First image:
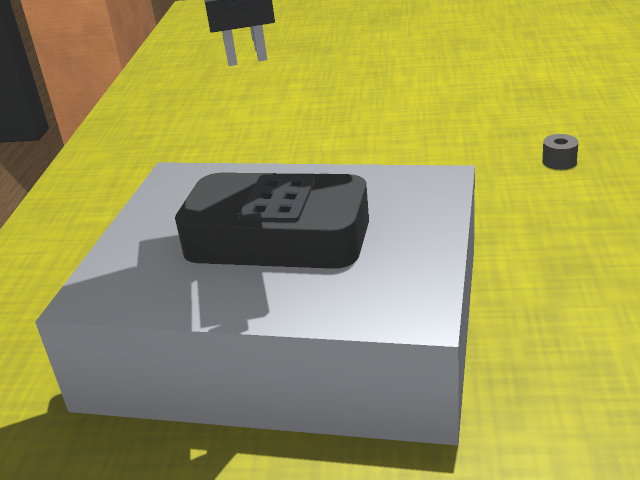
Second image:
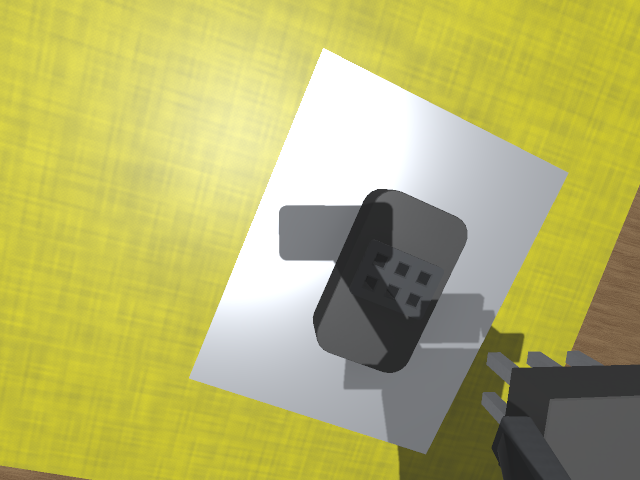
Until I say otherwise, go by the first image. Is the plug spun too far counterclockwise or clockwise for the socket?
Counterclockwise
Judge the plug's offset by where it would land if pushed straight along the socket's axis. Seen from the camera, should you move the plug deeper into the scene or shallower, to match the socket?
Deeper
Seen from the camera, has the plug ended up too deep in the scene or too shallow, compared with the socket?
Too shallow
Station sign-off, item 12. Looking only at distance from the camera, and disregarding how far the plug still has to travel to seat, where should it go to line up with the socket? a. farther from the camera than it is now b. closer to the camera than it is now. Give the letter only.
a
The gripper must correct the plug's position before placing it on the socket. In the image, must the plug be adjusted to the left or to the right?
To the right
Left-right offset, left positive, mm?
5.1 mm
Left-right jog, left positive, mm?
-5.1 mm
